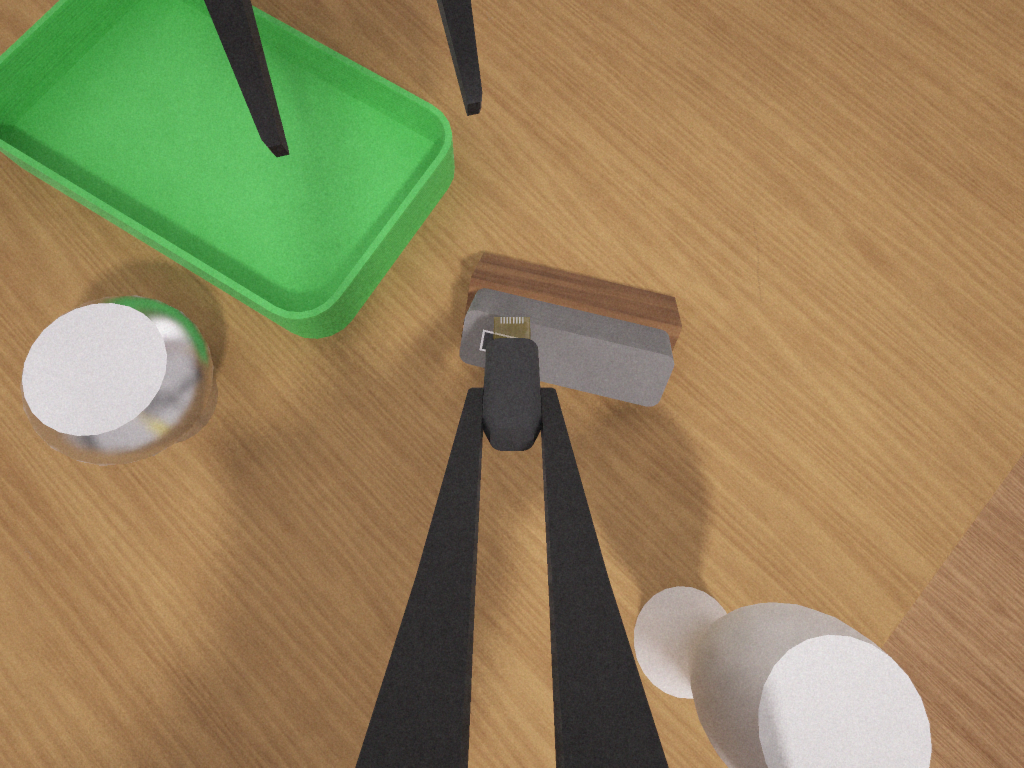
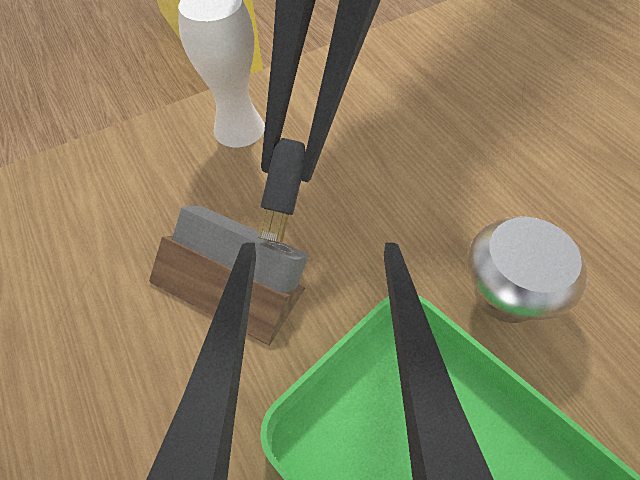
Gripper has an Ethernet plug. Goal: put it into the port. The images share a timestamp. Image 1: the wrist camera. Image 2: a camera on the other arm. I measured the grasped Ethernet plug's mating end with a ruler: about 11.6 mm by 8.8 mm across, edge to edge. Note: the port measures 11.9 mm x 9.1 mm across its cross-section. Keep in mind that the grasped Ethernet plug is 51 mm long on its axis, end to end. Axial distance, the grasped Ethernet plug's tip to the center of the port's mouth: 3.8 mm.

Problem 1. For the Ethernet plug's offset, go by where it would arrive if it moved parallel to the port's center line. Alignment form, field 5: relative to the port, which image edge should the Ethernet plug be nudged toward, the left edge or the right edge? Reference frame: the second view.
Right edge
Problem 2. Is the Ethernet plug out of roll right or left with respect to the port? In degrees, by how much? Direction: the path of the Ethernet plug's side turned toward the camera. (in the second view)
Right, 10°
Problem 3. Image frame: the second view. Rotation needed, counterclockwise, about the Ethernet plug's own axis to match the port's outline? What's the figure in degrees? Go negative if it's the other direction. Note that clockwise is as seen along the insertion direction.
-10
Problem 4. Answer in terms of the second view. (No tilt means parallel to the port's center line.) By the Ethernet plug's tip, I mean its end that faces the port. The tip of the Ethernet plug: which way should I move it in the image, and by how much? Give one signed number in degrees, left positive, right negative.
6°
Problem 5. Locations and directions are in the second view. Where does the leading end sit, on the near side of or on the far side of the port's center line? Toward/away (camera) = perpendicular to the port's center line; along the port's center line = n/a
Near side
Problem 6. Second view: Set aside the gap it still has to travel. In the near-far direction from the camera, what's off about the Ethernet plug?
It's too near the camera.
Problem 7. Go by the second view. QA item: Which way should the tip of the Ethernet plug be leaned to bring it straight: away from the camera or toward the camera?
The tip should be leaned 11° away from the camera.
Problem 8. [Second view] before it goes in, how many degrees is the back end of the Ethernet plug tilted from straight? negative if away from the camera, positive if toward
-11°
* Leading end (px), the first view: [512, 324]
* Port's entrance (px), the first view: [500, 344]
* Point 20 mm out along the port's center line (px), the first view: [490, 374]
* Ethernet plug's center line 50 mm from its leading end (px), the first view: [512, 437]
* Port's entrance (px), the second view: [280, 247]
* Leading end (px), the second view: [269, 240]
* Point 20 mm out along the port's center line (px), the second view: [293, 212]
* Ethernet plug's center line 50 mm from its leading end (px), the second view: [292, 143]
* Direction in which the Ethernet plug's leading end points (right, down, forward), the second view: [-0.23, 0.97, 0.02]
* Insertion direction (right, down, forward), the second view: [-0.34, 0.92, 0.20]
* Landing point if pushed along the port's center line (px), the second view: [267, 247]
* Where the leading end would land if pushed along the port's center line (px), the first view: [513, 319]
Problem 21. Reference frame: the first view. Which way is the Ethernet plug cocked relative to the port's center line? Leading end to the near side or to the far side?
Near side
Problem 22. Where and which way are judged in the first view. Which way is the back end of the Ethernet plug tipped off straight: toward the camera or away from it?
The back end is tipped away from the camera.
